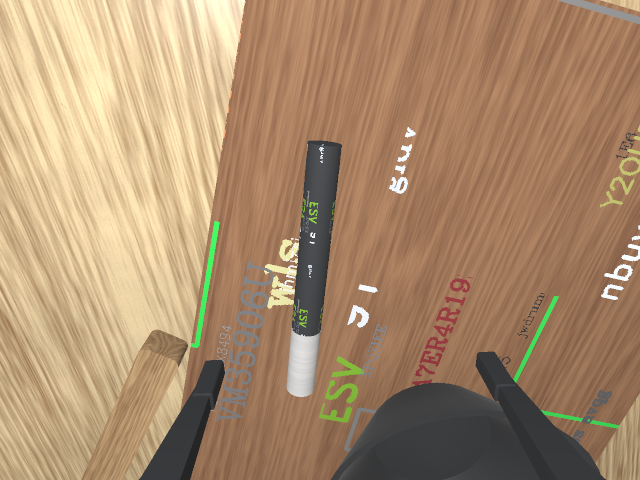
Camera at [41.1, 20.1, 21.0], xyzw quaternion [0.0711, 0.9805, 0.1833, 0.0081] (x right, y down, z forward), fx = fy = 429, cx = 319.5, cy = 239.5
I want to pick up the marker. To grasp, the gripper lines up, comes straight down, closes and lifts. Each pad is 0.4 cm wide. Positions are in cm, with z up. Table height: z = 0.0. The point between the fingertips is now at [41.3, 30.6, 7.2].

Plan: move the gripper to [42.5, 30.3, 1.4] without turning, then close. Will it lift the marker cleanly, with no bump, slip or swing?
No.

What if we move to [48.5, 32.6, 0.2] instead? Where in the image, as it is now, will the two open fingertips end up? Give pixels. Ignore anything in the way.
[131, 332] and [303, 327]

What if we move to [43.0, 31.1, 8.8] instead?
[172, 414] and [443, 406]

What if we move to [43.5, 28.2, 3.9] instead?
[178, 281] and [398, 274]

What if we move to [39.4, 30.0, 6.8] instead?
[270, 341] and [520, 334]

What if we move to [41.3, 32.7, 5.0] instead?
[244, 372] and [458, 366]

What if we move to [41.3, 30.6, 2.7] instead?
[243, 307] and [443, 300]

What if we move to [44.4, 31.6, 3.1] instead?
[182, 338] and [381, 332]
